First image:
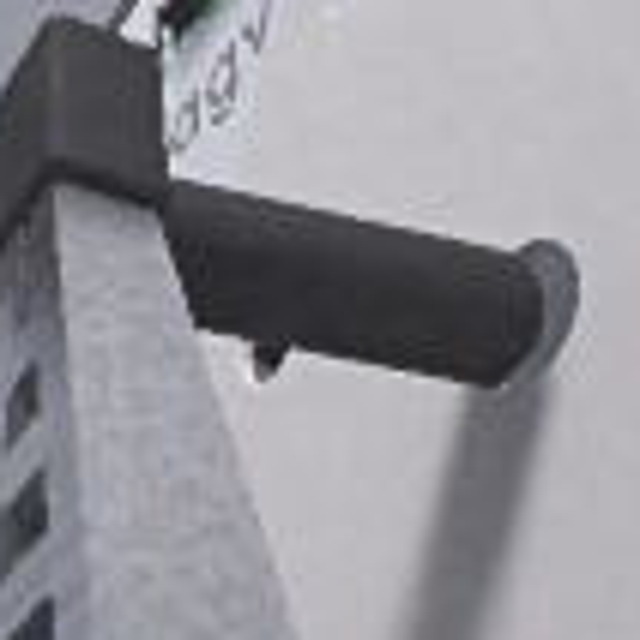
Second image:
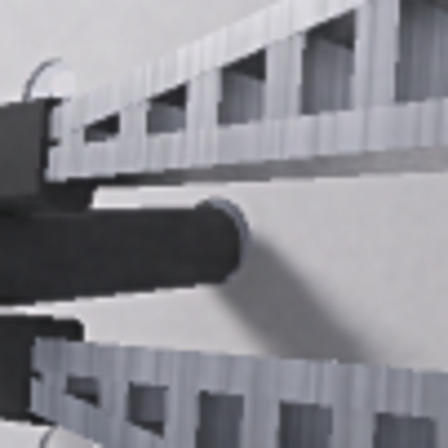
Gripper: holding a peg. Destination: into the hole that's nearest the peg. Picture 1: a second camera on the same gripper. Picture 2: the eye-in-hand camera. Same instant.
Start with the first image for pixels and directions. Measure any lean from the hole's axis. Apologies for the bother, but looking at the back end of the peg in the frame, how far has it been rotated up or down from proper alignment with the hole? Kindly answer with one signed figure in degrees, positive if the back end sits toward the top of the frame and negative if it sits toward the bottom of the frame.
-7°

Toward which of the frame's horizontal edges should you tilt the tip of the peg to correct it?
Toward the bottom edge

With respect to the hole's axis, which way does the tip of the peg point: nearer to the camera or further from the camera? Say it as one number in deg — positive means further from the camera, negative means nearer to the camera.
-6

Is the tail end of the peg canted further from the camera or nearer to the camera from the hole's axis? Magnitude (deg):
Further, 6°

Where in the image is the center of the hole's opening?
(524, 312)

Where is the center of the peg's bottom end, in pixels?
(515, 323)

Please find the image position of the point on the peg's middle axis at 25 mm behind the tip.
(208, 258)

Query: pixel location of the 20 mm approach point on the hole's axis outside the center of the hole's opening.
(303, 235)

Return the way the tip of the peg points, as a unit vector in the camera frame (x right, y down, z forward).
[0.96, 0.19, 0.22]

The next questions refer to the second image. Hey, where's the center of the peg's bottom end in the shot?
(213, 244)

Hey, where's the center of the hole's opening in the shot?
(211, 241)

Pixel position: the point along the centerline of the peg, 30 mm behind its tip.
(53, 256)

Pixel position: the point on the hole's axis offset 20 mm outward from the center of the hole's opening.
(111, 223)

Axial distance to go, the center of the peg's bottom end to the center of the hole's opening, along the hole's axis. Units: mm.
0.8 mm

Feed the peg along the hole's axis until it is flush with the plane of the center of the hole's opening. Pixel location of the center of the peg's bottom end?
(217, 245)

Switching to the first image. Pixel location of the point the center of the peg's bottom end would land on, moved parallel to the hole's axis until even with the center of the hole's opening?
(523, 326)
